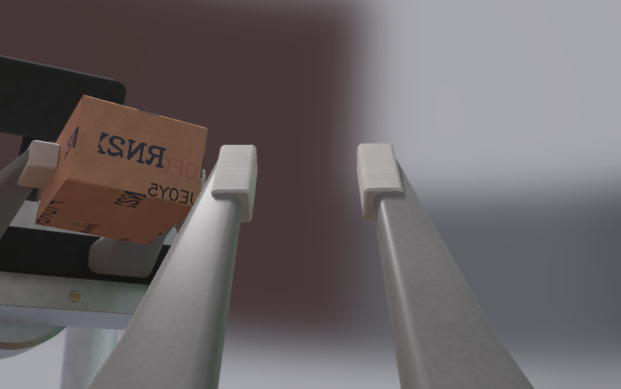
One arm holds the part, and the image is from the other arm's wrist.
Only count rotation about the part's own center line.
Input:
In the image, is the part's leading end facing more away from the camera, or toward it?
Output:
toward
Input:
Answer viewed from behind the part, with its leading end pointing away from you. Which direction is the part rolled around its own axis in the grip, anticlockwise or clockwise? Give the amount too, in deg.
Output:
anticlockwise, 4 deg
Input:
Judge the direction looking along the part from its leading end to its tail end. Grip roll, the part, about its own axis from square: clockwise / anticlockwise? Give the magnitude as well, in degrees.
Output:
clockwise, 4 deg
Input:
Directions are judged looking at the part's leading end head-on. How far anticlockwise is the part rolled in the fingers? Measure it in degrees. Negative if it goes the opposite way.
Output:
-4
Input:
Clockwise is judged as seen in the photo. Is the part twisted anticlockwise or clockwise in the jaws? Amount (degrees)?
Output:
clockwise, 4 deg
